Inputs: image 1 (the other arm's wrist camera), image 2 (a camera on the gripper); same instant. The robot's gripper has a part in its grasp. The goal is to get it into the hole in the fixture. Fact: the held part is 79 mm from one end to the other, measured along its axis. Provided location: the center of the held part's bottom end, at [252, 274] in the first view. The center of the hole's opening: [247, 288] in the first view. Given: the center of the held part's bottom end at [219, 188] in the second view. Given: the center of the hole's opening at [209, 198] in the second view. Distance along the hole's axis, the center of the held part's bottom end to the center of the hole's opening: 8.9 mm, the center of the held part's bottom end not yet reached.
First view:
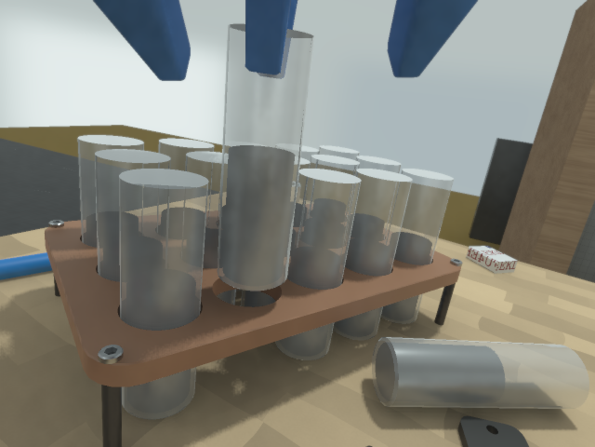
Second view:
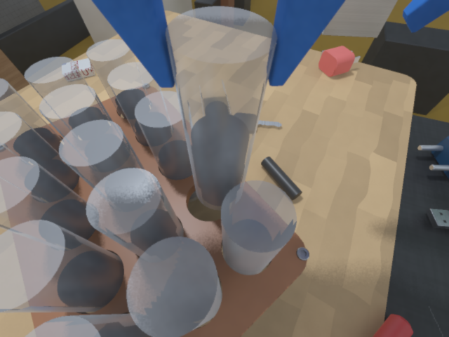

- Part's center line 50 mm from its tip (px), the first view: [263, 132]
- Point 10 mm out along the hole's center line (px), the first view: [250, 264]
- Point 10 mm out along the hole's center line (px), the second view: [208, 190]
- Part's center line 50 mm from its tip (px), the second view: [220, 122]
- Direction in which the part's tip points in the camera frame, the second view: [-0.03, 0.54, 0.84]
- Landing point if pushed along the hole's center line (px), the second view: [219, 196]
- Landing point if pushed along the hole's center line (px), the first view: [250, 296]

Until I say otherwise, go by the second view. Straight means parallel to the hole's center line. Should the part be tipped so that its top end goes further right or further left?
left

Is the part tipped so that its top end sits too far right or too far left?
right

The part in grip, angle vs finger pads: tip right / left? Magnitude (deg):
Left, 2 degrees

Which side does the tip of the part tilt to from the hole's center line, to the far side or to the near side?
Far side

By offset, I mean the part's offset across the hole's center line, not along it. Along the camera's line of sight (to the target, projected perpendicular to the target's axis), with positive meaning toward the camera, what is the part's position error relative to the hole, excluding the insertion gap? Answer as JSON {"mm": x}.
{"mm": -1}
